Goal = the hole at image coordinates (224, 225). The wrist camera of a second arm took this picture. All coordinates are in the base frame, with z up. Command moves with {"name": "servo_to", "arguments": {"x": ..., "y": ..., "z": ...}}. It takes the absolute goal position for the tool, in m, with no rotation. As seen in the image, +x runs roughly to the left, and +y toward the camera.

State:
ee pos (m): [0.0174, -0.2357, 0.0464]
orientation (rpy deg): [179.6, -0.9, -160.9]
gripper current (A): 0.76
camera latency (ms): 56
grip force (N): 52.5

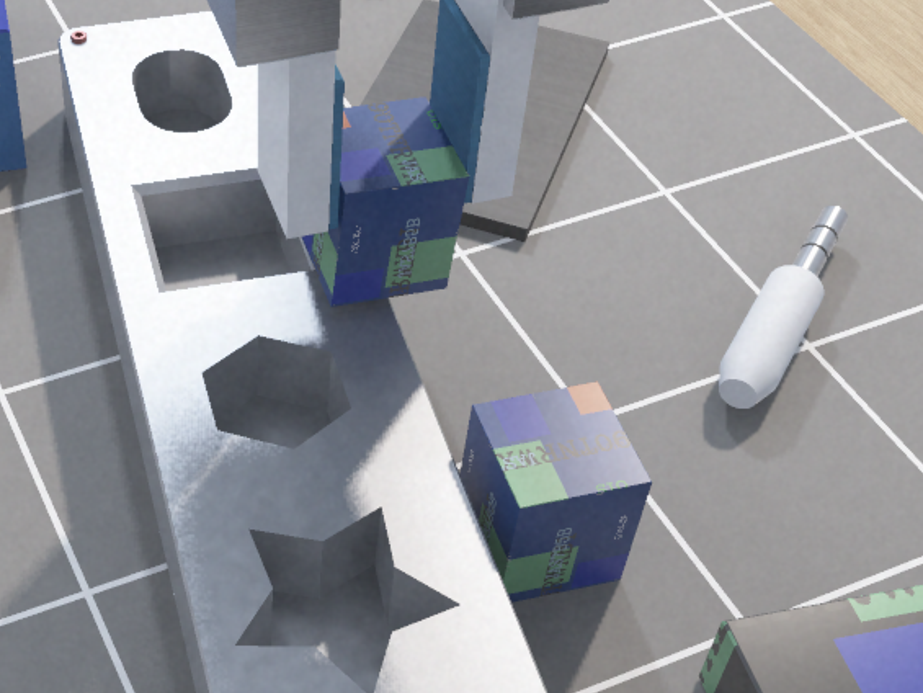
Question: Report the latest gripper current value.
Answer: 0.76 A
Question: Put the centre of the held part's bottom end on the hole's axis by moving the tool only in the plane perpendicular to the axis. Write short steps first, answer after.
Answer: Now at [0.0174, -0.2357, 0.0464]
Move by [0.0327, -0.0097, 0.0000]
x: 0.0174 + 0.0327 = 0.0501
y: -0.2357 - 0.0097 = -0.2454
z: 0.0464 + 0.0000 = 0.0464
=> {"name": "servo_to", "arguments": {"x": 0.0501, "y": -0.2454, "z": 0.0464}}
